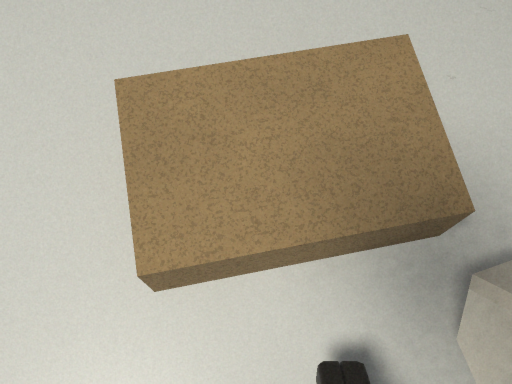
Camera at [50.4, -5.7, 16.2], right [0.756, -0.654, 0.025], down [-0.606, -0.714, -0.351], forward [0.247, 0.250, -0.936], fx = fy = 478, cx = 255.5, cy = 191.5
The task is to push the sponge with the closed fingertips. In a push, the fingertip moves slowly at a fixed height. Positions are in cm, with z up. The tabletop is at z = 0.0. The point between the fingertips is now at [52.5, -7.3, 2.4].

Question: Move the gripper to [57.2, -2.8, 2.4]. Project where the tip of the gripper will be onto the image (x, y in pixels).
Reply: [347, 152]

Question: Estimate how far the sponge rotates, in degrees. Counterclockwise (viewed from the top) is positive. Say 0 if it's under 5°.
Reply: 22
